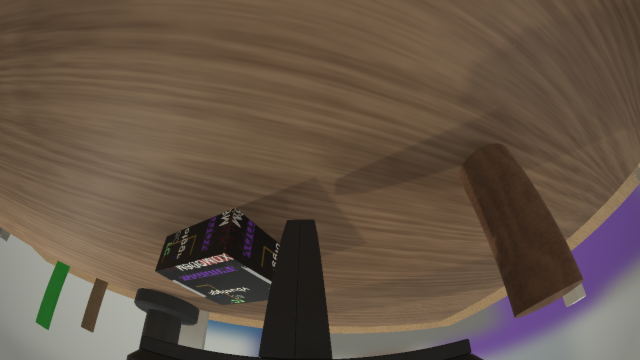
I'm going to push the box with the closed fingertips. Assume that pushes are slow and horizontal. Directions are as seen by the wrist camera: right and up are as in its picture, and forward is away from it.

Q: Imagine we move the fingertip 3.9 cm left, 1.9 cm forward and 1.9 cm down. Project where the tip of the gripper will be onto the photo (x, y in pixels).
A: (235, 250)

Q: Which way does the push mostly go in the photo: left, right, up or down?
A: left

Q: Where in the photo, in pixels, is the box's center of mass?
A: (226, 266)

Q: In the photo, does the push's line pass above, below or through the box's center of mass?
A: Above it

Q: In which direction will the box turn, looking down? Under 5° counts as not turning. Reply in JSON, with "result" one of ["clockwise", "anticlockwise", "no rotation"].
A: {"result": "anticlockwise"}

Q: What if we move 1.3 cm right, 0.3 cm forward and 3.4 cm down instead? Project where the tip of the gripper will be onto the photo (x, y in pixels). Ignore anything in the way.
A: (328, 290)

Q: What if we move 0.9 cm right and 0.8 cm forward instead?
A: (321, 221)

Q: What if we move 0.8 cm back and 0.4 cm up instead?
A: (300, 218)

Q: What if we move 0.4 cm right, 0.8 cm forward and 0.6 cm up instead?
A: (310, 209)

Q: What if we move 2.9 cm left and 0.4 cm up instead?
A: (240, 215)
